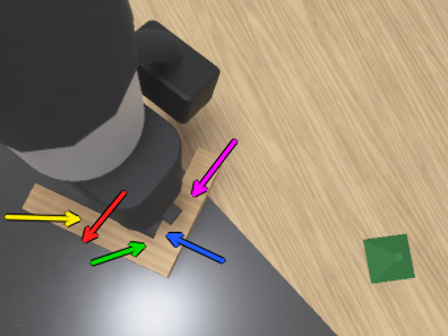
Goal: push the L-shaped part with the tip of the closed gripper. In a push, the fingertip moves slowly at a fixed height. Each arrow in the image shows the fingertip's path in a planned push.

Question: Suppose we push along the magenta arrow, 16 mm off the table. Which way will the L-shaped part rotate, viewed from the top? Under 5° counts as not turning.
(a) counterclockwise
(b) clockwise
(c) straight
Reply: b
